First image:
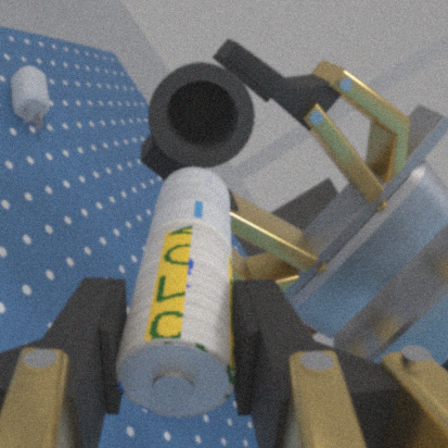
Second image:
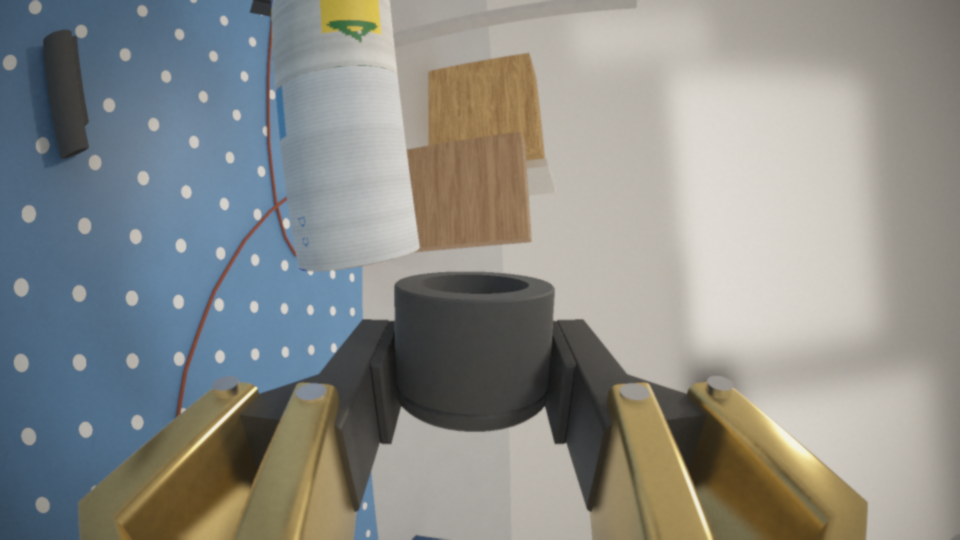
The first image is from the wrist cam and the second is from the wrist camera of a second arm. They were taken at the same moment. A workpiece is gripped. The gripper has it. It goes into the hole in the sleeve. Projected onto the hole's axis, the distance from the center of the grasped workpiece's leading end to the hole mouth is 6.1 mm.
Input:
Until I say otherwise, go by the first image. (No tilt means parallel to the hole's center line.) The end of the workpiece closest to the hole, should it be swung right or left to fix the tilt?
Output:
It should be swung left.
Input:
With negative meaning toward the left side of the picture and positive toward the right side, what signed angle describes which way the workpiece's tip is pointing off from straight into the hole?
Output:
+3°
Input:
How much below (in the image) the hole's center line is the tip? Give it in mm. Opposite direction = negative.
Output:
23.8
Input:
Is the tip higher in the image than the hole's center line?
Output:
no
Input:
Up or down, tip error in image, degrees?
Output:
Up 8°
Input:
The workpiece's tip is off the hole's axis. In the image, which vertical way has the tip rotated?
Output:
Up
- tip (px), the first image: (194, 199)
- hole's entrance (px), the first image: (201, 116)
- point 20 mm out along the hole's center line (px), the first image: (202, 127)
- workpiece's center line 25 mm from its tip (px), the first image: (189, 243)
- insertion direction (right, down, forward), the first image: [0.00, -0.38, 0.93]
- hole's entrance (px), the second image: (474, 282)
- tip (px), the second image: (359, 258)
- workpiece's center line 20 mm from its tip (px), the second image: (342, 141)
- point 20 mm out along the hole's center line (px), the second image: (476, 181)
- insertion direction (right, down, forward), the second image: [-0.02, 0.99, 0.15]
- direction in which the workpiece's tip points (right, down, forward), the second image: [0.12, 0.97, 0.20]
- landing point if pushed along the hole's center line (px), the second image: (359, 293)
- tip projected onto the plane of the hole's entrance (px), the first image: (194, 192)
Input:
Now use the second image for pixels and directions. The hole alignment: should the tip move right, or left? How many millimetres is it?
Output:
21.3 mm right
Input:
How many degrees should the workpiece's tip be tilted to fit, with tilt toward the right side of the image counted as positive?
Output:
-9°
